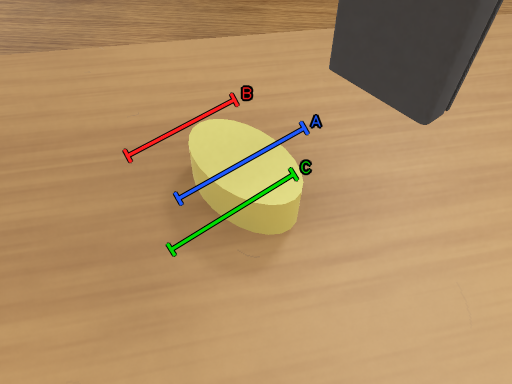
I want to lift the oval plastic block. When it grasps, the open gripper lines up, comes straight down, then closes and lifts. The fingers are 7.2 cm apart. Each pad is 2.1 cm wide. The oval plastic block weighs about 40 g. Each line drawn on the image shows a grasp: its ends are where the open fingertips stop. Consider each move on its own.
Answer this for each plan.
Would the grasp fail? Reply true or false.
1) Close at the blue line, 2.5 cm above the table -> true
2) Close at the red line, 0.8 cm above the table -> true
